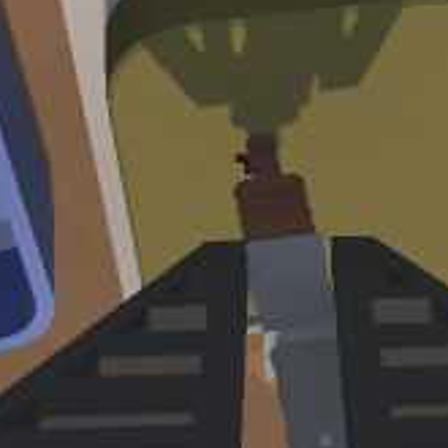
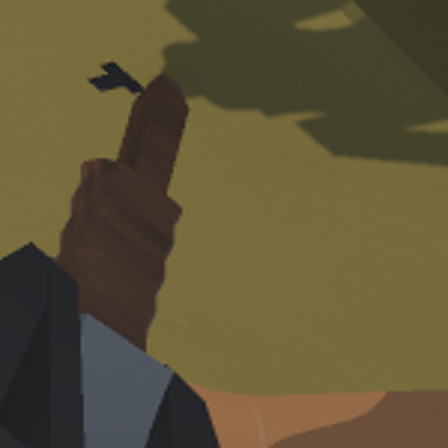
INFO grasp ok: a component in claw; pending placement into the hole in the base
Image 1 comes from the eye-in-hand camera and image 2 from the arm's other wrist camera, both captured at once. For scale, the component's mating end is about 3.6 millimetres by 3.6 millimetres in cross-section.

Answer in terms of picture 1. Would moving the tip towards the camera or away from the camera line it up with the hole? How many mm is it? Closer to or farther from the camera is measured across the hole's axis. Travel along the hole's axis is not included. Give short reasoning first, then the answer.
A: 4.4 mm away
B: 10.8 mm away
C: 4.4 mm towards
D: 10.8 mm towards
Picture 1: tip at (258,138), hole at (251,163)
Picture 2: tip at (162,81), hole at (112,81)
Let g be the gap along the axis, d the offset away from picture 1's camera, and s the offset to the right in picture 1
s ≈ 1.4 mm
In picture 1 it looks -3.0 mm out along the axis: 0.69 g + 0.73 d = -3.0
In picture 2 it looks 3.6 mm across the axis (right is positive): -0.56 d + 0.83 s = 3.6
Solving: g = 0.3 mm, d = -4.4 mm
Answer: A
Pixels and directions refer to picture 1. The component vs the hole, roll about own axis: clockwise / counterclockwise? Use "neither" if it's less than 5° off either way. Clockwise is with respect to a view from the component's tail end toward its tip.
neither
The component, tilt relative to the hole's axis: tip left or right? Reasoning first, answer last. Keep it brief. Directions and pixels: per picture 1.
Tip at (258,138)
30 mm back along its center line: (295,310)
If it were straight, that would be at (286,314)
The difference has a component of 9.8 px right
At about 8.74 px/mm, that's 9.8 / 8.74 = 1.1 mm
Its tail end leans asin(1.1 / 30) = 2° that way, so its tip points left
Answer: left
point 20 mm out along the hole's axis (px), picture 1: (268,275)
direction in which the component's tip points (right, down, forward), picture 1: [-0.15, -0.73, 0.67]
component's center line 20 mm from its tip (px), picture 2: (96,316)
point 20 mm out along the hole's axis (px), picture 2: (33,306)
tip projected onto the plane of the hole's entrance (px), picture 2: (163,78)
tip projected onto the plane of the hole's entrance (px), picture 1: (258,137)
